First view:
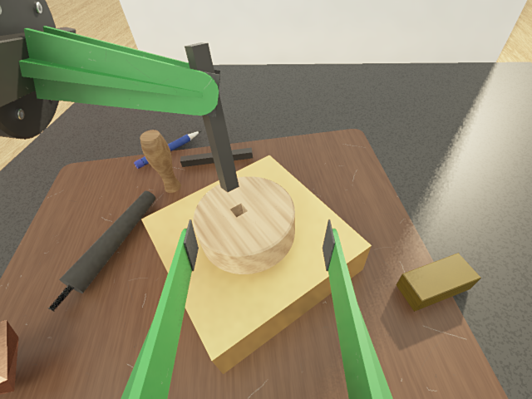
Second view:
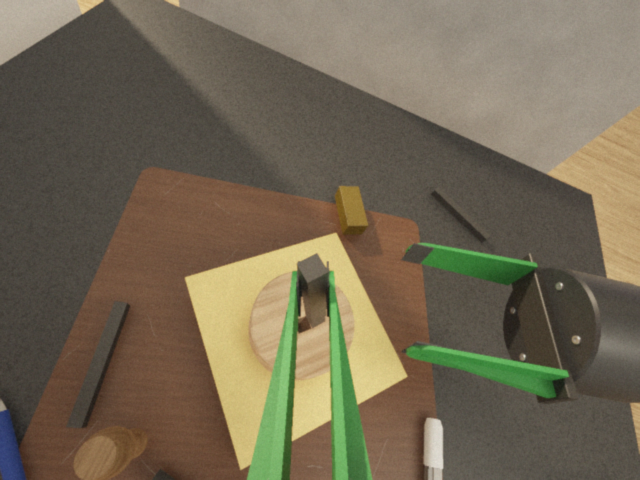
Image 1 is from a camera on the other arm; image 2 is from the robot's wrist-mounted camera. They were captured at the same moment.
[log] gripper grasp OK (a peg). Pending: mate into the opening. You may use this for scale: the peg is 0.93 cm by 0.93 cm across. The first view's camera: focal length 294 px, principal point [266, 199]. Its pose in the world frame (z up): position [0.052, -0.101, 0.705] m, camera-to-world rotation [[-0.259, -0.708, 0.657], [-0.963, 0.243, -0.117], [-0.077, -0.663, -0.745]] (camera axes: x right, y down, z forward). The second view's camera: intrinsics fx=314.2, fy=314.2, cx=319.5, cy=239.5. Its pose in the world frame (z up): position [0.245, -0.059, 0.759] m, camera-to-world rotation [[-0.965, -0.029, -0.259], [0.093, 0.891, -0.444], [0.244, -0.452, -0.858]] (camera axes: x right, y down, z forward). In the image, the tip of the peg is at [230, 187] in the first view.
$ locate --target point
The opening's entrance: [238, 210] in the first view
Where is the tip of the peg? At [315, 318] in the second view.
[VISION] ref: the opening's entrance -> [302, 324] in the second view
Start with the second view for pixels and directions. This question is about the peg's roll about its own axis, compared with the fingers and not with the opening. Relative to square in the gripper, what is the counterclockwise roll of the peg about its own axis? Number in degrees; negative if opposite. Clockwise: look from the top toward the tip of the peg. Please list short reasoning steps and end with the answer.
Across its tip, its midline runs from [308, 322] to [321, 315]
Square in the fingers, that would run from [308, 318] to [322, 318]
So it's rolled about 29° counterclockwise
Answer: 29
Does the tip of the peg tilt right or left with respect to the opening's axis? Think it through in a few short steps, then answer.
Tip at [315, 318]
50 mm back along its center line: [314, 295]
If it were straight, that would be at [338, 294]
The difference has a component of 23.9 px left
At about 1.96 px/mm, that's 23.9 / 1.96 = 12.2 mm
Its top leans asin(12.2 / 50) = 14° that way, so its tip points right
Answer: Right
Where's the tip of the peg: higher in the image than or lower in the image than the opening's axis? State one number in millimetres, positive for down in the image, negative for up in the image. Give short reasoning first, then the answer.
Tip at [315, 318], opening at [302, 324]
Gap along the axis ≈ 28.1 mm
Pushed straight in, it lands at [306, 327]
Its miss has a component of 3.1 px down in the image
Scale that way ≈ 1.43 px/mm
Offset = 3.1 / 1.43 = 2.2 mm
Answer: 2.2
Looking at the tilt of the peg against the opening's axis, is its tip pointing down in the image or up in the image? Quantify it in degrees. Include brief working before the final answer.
Tip at [315, 318]
50 mm back along its center line: [314, 295]
If it were straight, that would be at [338, 294]
The difference has a component of 1.6 px down in the image
At about 1.96 px/mm, that's 1.6 / 1.96 = 0.8 mm
Its top leans asin(0.8 / 50) = 1° that way, so its tip points up in the image
Answer: Up, 1°
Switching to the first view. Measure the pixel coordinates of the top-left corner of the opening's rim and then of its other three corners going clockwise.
[229, 209], [241, 203], [248, 211], [236, 217]
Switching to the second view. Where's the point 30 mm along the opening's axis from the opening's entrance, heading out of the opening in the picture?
[311, 314]
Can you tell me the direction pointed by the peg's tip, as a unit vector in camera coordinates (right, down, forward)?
[0.00, 0.45, 0.89]
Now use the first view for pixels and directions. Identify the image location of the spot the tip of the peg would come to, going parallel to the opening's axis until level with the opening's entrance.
[236, 213]
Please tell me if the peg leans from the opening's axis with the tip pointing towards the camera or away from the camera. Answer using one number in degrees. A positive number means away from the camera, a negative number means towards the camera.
-14
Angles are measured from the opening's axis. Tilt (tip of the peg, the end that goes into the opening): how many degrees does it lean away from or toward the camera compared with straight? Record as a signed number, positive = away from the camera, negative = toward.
-14°
